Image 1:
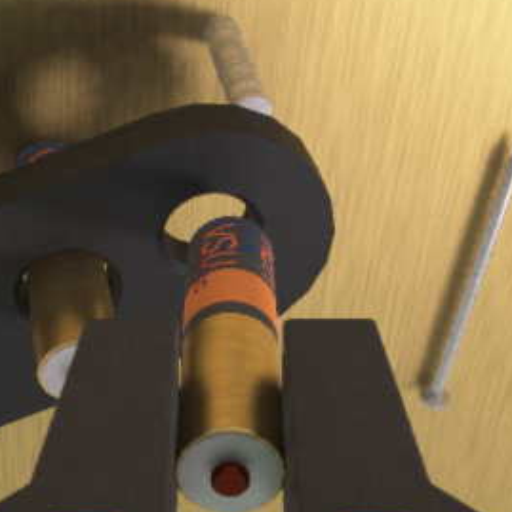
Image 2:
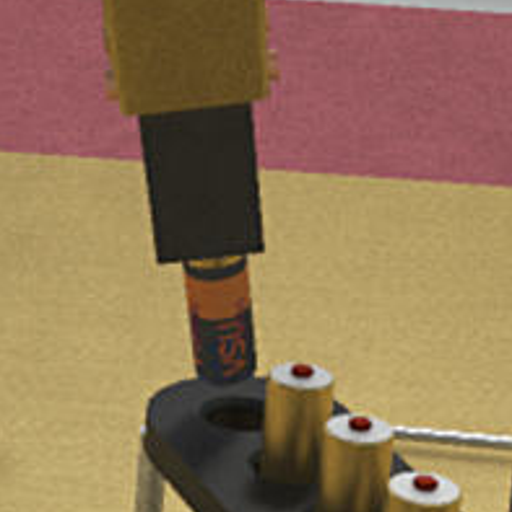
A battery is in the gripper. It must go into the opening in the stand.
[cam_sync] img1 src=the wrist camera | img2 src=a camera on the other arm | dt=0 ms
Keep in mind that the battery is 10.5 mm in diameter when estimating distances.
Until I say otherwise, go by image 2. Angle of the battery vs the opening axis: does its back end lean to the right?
no
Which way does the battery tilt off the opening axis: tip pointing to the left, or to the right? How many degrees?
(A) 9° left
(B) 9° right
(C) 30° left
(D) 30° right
B
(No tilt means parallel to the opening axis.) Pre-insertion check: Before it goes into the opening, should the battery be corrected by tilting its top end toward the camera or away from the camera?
Its top end should be tilted 12° away from the camera.
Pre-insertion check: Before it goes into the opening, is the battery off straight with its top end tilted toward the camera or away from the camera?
Its top end is tilted 12° toward the camera.
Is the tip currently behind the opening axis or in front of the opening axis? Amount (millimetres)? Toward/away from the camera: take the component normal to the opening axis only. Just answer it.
behind, 0.7 mm
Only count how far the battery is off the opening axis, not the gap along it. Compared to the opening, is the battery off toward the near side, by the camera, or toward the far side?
Toward the far side, 0.7 mm.
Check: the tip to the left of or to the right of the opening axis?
left
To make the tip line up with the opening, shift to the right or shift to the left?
right
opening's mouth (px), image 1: (211, 236)
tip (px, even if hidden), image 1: (230, 252)
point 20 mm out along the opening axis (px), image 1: (242, 339)
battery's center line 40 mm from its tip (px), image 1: (230, 448)
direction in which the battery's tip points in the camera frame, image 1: [0.00, -0.52, 0.85]
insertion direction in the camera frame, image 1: [-0.19, -0.66, 0.73]
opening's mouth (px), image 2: (241, 413)
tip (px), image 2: (226, 369)
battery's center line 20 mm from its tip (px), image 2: (215, 267)
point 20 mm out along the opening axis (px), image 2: (252, 302)
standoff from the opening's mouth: 7.5 mm
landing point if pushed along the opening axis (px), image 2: (222, 410)
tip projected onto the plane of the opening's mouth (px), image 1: (218, 216)
